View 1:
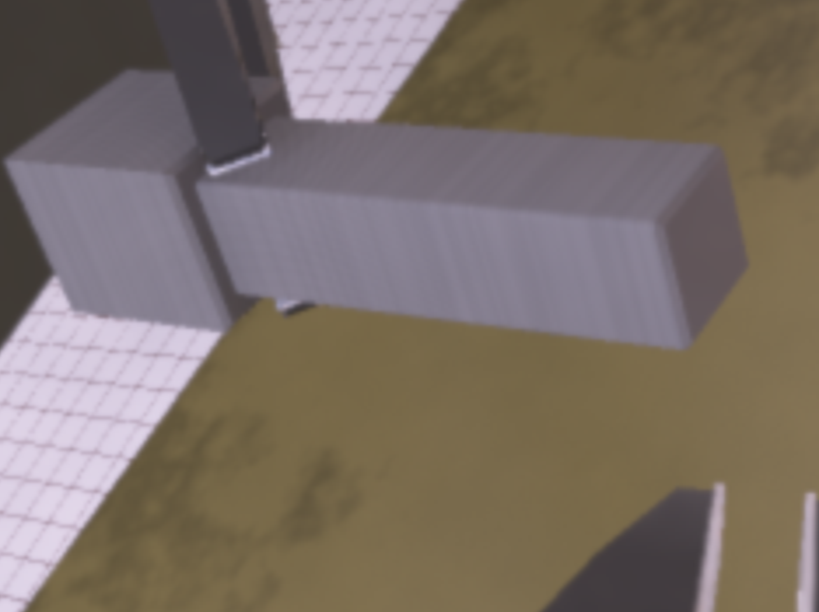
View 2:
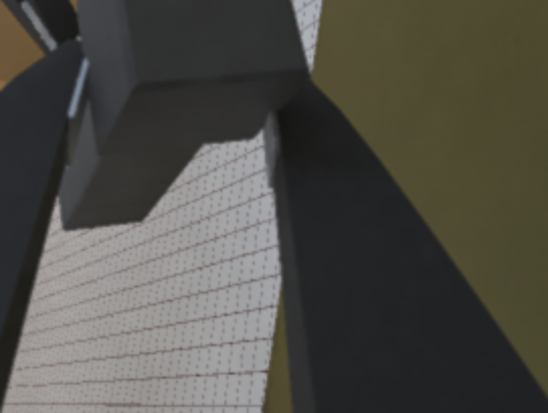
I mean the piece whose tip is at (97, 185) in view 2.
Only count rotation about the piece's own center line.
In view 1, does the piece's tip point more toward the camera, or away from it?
toward

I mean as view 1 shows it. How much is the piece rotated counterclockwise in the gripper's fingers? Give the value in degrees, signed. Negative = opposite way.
-15.0
